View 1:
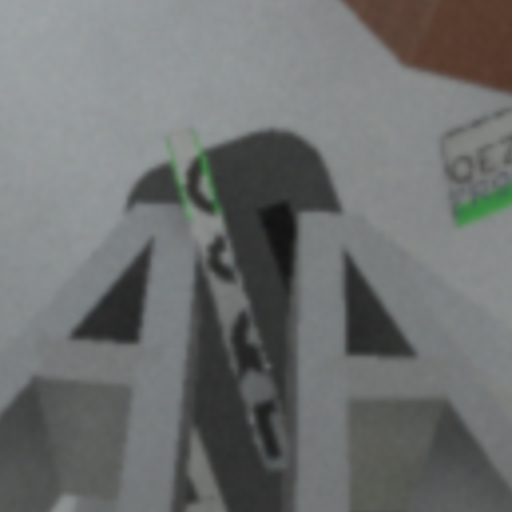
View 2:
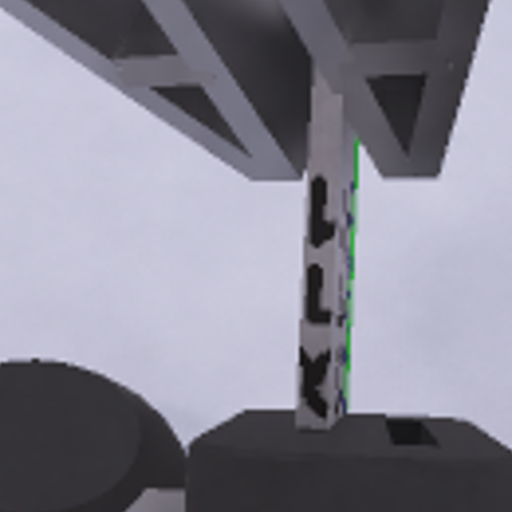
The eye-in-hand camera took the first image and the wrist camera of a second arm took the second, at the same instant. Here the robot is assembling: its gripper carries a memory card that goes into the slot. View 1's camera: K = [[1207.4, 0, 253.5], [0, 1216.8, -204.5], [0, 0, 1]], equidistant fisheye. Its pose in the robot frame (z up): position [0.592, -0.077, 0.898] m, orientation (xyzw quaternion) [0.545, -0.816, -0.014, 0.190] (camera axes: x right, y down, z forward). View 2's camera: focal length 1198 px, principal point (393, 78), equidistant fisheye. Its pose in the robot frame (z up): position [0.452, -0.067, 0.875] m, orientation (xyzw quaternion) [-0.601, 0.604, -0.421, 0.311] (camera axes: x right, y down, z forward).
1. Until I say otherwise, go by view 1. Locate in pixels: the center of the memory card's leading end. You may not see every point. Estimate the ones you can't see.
(234, 296)
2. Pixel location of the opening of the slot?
(317, 329)
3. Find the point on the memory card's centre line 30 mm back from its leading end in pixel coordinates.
(229, 300)
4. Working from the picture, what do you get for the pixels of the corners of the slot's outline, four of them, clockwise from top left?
(256, 210), (287, 199), (378, 446), (347, 458)
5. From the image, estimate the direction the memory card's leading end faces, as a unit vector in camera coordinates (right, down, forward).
[-0.01, 0.39, 0.92]
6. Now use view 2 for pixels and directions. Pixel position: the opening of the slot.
(408, 430)
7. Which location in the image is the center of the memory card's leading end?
(325, 420)
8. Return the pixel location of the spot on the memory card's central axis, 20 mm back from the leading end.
(336, 162)
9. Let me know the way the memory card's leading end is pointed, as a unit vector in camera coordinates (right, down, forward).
[-0.04, 0.97, -0.22]
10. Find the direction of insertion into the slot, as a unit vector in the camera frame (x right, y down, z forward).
[-0.04, 0.97, -0.22]
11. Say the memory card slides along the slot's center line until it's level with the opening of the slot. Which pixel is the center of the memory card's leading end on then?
(324, 421)
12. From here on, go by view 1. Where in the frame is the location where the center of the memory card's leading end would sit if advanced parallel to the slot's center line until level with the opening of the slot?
(234, 296)
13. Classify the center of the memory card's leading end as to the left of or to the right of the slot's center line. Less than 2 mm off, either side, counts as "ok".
left
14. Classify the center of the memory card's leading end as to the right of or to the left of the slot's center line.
left
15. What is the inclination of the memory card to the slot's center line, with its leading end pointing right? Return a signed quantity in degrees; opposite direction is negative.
0
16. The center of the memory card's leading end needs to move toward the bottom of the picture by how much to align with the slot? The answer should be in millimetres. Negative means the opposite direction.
+3.1
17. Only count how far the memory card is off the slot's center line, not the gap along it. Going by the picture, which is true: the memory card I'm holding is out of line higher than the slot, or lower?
higher
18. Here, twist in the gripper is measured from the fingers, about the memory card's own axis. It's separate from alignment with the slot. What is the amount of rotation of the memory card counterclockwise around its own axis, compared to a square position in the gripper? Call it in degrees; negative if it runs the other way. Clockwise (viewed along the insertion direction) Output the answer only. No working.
+20
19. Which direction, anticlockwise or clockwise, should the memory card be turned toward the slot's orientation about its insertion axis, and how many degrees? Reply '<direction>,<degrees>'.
anticlockwise,3
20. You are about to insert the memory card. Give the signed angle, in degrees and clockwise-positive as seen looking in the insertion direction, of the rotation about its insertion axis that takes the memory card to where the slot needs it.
-3°
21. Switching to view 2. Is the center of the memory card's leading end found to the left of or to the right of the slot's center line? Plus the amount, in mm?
left, 6.2 mm
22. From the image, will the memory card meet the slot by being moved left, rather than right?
No
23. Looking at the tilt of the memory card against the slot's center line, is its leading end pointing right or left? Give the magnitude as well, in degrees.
0°
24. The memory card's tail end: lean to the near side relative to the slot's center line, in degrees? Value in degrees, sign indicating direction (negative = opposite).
0
